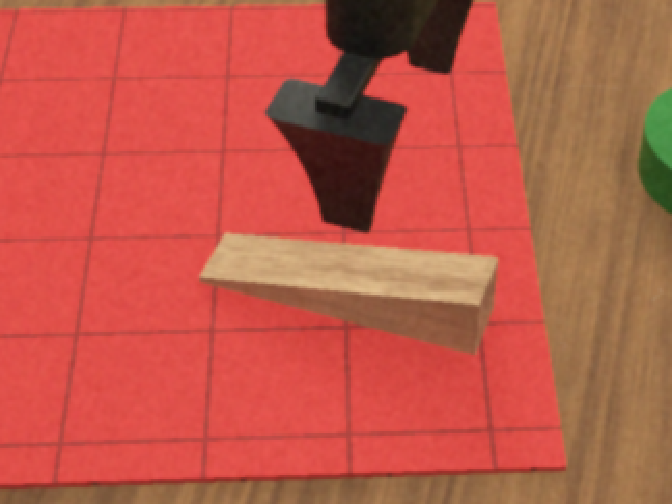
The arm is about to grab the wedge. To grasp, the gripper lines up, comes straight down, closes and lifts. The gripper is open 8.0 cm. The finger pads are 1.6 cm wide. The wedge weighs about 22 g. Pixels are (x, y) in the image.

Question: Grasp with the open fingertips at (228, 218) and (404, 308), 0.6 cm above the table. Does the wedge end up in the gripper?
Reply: No.
